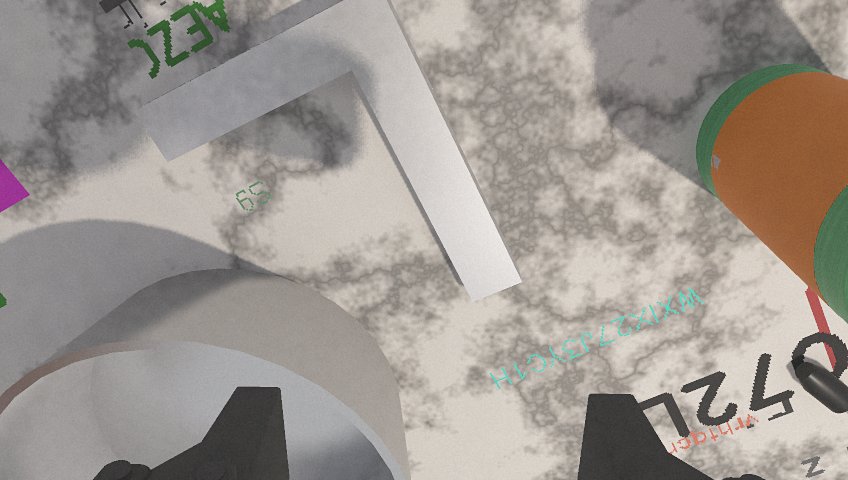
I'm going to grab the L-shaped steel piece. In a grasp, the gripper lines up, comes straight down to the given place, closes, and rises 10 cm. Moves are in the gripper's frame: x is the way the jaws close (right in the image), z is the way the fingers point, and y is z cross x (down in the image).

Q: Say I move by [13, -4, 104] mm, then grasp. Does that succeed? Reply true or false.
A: false

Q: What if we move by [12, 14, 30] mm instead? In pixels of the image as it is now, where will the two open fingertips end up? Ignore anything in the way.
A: [361, 398] and [600, 403]

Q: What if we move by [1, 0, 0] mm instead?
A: [287, 435] and [584, 441]

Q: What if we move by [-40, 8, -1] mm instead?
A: [95, 462] and [383, 469]

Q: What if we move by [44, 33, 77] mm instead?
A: [478, 356] and [663, 360]
